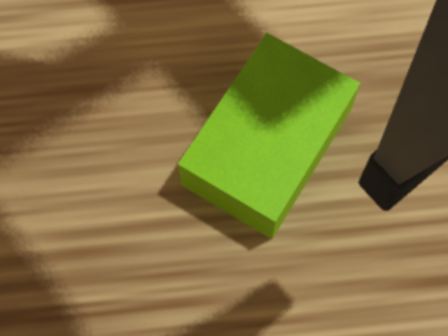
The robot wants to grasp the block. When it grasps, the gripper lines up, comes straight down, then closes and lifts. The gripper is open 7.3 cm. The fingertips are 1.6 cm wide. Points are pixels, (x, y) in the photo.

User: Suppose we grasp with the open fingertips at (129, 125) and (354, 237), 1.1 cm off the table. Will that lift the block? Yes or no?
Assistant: Yes
